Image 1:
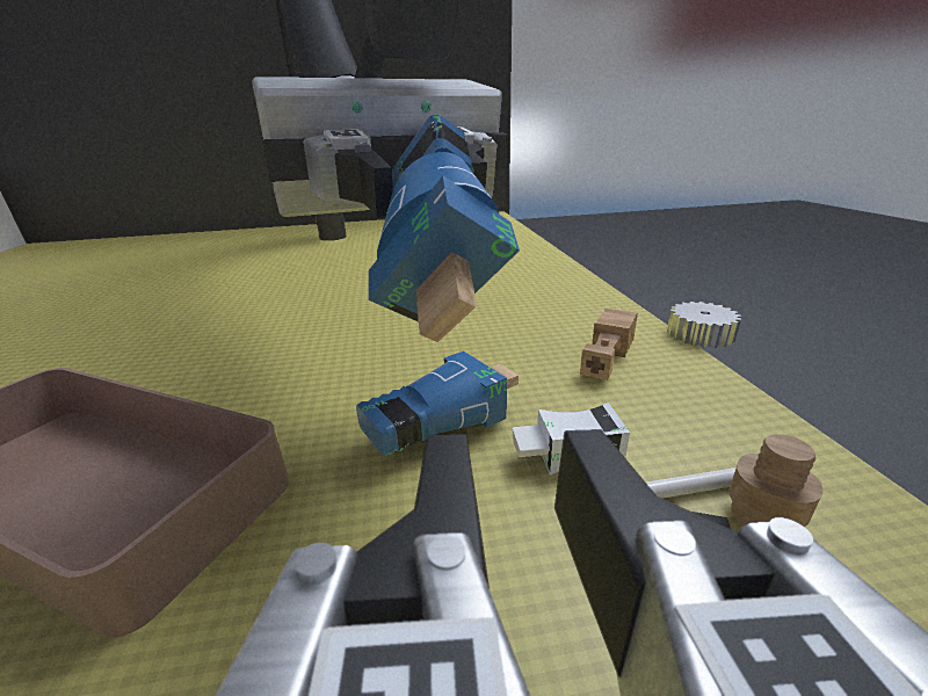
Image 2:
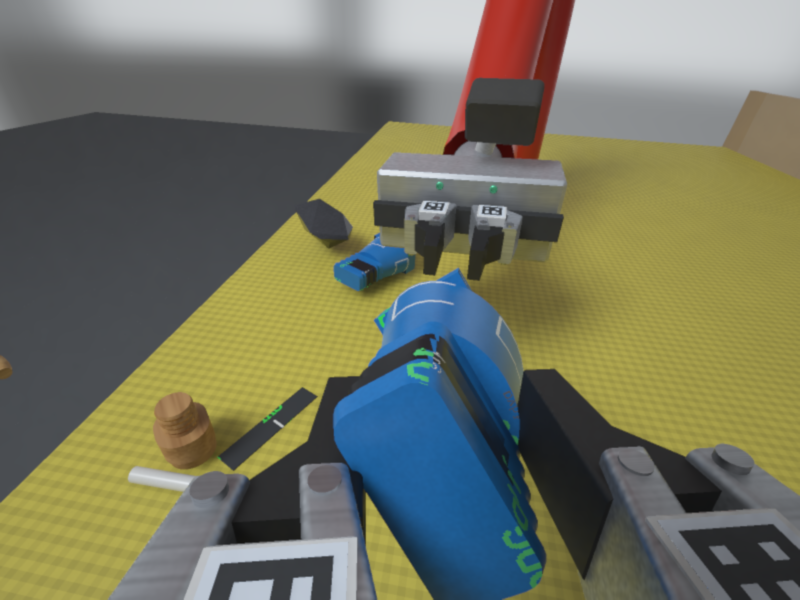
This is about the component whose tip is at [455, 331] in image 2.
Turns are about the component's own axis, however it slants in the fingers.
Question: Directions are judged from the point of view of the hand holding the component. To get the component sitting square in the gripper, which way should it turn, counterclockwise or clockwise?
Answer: Clockwise

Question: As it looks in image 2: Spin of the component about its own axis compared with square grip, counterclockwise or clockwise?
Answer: Counterclockwise
